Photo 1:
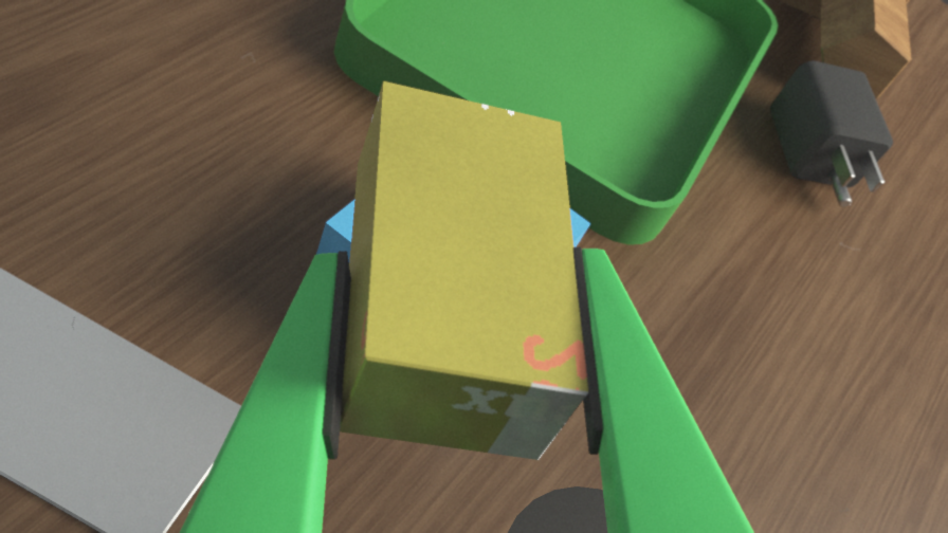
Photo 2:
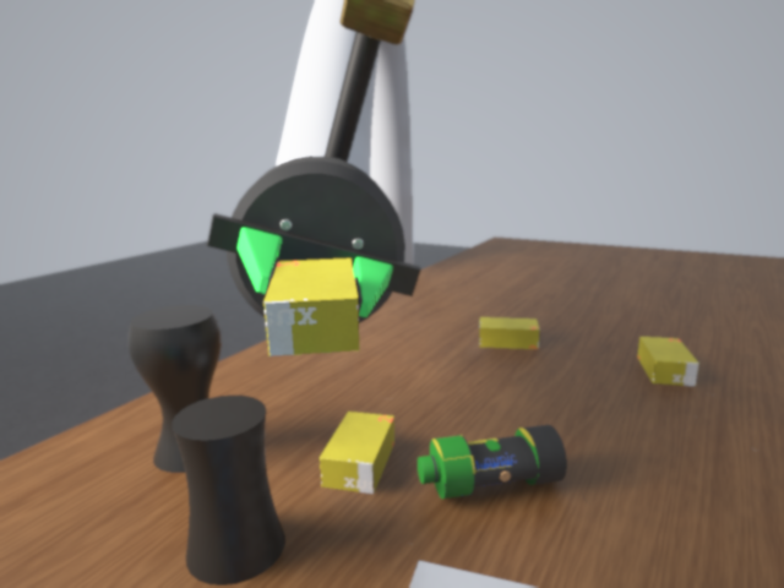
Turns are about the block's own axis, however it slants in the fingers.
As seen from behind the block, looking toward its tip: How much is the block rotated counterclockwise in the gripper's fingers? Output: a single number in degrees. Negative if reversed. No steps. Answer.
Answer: -18

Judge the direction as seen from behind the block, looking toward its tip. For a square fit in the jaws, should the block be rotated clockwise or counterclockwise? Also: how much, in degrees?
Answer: counterclockwise, 18 degrees

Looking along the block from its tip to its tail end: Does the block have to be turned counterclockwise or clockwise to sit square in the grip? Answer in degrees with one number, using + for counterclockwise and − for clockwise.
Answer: -18
